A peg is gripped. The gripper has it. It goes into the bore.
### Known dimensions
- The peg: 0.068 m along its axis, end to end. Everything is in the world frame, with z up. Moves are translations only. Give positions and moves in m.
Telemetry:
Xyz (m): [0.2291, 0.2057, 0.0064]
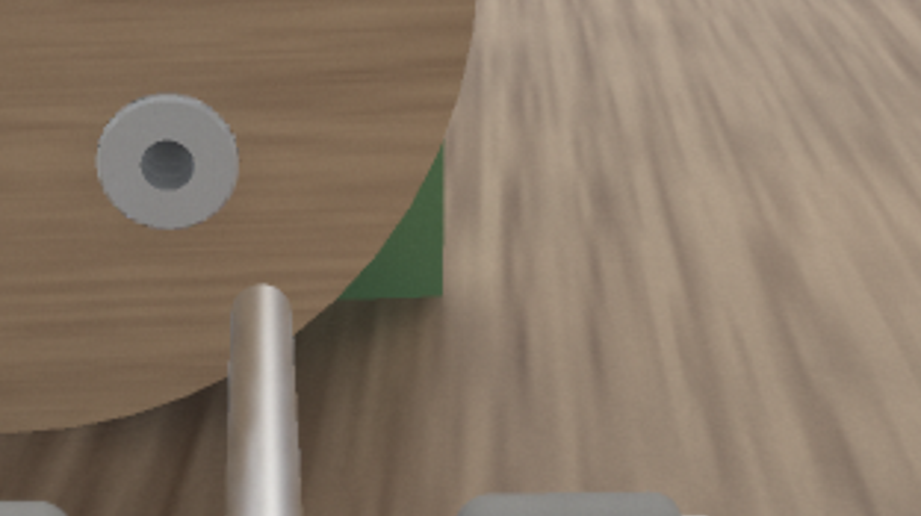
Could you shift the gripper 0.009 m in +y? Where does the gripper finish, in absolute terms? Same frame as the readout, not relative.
[0.2291, 0.2147, 0.0064]
